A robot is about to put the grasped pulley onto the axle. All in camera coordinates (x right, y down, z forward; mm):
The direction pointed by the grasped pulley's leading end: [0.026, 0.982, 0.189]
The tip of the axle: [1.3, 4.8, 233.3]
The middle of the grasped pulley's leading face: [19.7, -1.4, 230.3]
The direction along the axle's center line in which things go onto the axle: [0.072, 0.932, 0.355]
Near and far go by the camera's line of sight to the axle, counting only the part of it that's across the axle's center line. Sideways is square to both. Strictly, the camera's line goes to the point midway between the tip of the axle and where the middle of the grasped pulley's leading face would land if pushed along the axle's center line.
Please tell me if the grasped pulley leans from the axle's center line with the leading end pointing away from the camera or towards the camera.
Towards

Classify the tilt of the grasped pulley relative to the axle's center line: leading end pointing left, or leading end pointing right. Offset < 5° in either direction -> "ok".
ok

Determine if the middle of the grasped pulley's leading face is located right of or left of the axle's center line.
Right
